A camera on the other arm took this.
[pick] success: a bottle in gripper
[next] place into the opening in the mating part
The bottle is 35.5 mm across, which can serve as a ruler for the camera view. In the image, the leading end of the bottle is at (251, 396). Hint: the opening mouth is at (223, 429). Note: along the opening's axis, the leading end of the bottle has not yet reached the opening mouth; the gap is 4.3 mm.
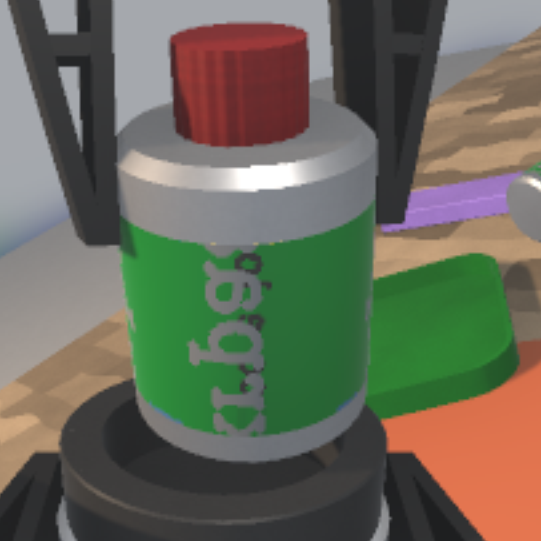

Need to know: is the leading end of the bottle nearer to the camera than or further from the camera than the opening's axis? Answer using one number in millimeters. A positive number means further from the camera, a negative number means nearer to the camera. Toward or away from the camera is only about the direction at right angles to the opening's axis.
3.3

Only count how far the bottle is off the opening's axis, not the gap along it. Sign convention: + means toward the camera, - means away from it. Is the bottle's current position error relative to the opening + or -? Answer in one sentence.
The error is -.
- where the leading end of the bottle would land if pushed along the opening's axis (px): (251, 420)
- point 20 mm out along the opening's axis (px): (223, 308)
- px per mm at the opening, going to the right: 6.5

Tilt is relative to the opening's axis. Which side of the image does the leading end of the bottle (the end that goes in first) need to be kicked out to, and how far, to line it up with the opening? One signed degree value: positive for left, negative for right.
2.3°

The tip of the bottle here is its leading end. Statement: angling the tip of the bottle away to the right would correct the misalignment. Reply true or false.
false
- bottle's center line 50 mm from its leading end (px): (240, 80)

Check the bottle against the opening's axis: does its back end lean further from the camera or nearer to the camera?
nearer
